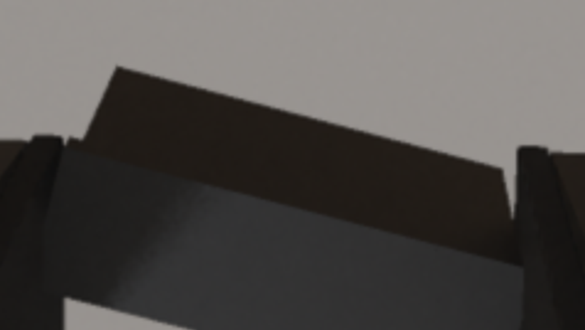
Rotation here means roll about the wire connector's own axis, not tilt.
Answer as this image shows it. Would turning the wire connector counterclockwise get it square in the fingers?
yes
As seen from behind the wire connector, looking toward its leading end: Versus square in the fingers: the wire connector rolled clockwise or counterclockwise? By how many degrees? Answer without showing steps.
14° clockwise
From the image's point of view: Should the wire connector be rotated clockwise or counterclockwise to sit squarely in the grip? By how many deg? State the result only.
14° counterclockwise
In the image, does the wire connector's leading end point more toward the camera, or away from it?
away
